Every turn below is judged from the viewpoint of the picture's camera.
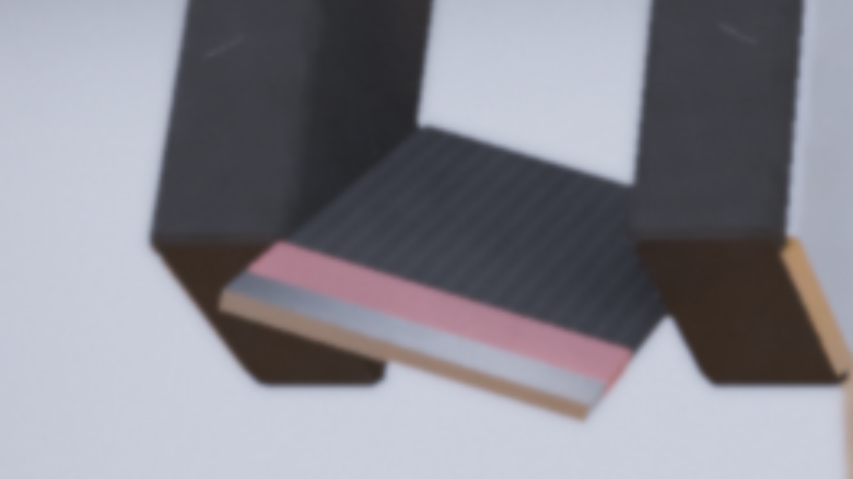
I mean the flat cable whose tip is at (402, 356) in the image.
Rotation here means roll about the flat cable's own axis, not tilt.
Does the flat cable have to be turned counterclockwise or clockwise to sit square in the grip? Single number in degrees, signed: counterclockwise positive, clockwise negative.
18
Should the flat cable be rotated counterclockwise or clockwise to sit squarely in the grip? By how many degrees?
18° counterclockwise
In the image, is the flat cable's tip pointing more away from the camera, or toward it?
toward
